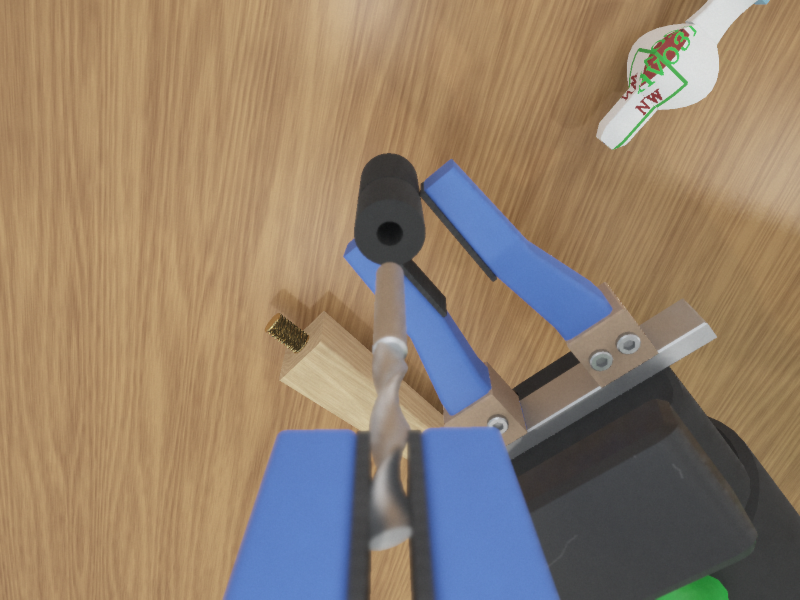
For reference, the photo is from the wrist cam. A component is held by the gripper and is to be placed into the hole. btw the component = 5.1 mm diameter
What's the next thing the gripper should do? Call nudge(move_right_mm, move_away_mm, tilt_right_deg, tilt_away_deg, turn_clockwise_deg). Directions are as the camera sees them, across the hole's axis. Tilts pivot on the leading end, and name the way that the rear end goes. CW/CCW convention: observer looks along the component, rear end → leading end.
nudge(0.1, 0.1, 0, 0, 0)
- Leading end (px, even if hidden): (389, 273)
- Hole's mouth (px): (389, 233)
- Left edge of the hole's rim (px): (376, 233)
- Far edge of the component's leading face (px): (390, 283)
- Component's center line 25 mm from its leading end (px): (389, 350)
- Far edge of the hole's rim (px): (389, 245)
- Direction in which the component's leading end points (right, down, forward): [-0.02, -0.49, 0.87]
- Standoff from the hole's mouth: 19.2 mm
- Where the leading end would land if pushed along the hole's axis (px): (389, 233)
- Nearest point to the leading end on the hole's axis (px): (390, 273)
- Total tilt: 0 degrees
